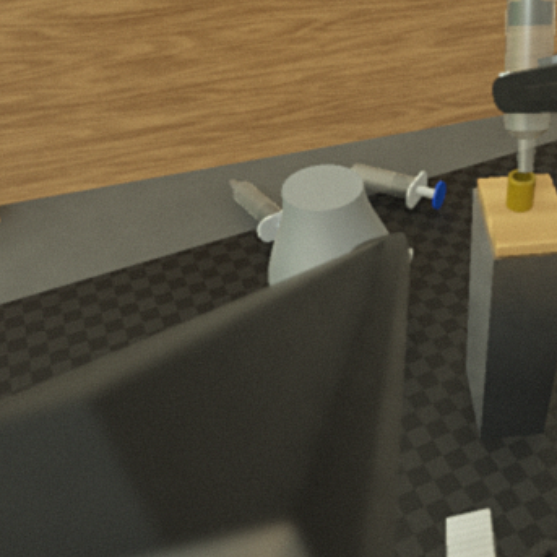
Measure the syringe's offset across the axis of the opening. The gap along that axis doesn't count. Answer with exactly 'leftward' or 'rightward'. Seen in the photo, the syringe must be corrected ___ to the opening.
leftward
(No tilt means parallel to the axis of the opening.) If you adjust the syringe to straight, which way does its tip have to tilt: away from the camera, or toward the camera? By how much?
Away from the camera, 22 degrees
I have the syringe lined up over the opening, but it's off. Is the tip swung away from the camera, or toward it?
Toward the camera.
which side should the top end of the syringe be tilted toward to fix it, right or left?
right
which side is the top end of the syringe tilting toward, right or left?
left
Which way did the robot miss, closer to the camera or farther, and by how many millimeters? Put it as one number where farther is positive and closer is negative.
-5.9 mm
